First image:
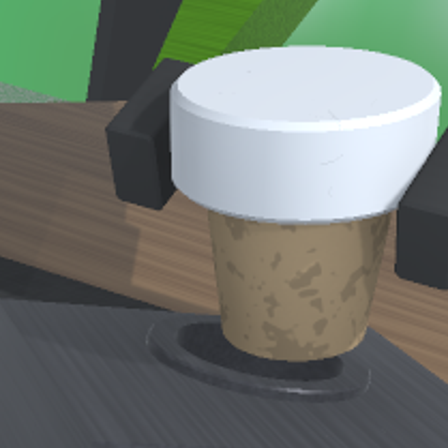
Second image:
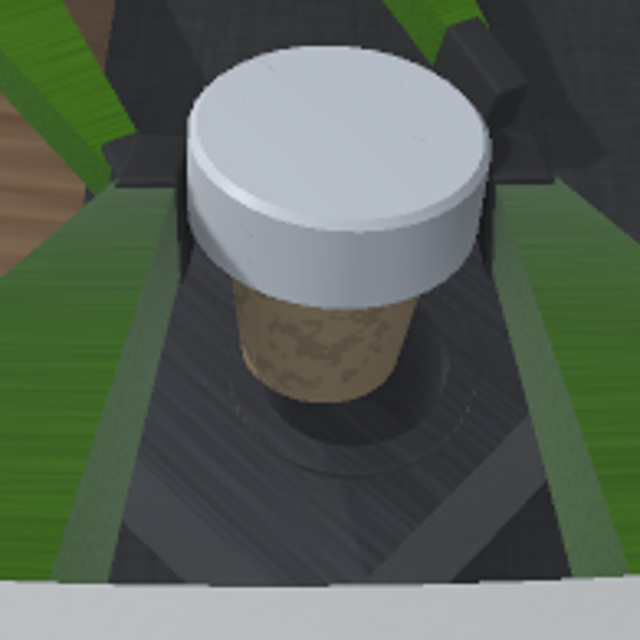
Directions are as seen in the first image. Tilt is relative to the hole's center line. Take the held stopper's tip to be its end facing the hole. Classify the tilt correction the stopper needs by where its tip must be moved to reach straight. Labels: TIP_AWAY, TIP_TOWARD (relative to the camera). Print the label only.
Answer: TIP_TOWARD

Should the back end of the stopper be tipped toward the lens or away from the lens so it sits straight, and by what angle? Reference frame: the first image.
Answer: Away from the lens, 11°

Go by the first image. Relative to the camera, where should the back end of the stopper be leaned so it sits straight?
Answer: Away from the camera

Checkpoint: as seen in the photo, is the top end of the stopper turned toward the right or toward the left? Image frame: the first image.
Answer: left

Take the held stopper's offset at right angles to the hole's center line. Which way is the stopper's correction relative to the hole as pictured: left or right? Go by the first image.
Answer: Left

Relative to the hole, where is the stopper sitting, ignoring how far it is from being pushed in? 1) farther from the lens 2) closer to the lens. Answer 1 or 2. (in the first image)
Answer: 2

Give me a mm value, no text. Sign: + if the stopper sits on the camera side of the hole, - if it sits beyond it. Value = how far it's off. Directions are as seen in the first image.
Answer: 1.5
